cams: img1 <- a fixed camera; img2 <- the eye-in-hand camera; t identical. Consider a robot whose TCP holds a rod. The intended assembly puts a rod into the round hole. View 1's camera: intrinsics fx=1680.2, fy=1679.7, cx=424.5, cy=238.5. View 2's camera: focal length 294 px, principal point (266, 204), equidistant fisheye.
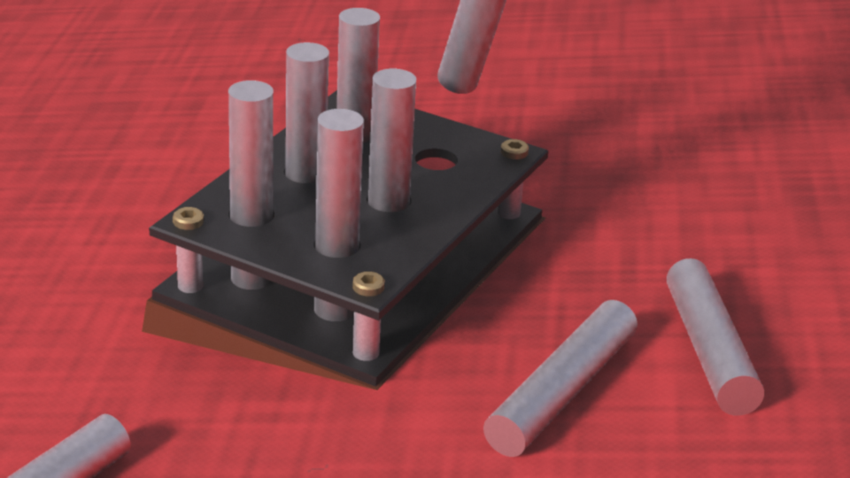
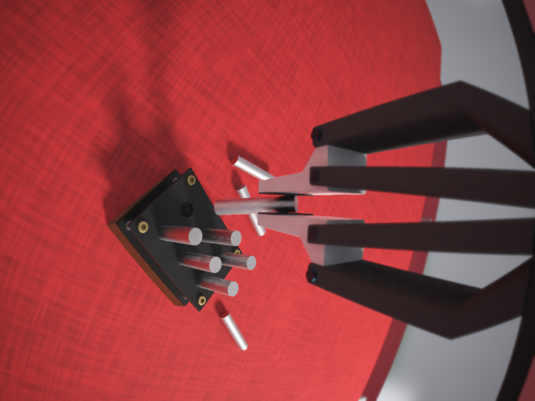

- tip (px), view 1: (457, 78)
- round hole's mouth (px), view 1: (436, 159)
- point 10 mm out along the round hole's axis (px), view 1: (439, 117)
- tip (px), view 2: (217, 207)
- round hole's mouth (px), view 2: (187, 209)
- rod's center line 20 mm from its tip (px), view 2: (252, 205)
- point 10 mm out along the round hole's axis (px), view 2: (197, 209)
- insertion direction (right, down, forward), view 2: [-0.79, 0.01, 0.62]
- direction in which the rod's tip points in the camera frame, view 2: [-0.95, 0.04, 0.31]
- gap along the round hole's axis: 21.2 mm
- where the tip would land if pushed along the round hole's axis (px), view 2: (193, 207)
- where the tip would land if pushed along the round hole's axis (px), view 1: (451, 169)

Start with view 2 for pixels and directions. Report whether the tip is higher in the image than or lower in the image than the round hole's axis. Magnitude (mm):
1.5 mm higher

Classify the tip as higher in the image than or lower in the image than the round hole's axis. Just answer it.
higher

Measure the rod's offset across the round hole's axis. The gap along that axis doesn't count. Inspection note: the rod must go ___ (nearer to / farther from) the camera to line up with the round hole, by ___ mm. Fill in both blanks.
Nearer to, 4.9 mm

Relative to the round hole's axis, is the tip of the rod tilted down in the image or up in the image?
down

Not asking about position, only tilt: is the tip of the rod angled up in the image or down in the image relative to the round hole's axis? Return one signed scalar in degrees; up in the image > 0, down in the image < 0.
-2

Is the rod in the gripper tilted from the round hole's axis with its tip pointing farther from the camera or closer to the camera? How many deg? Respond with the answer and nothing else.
20° closer
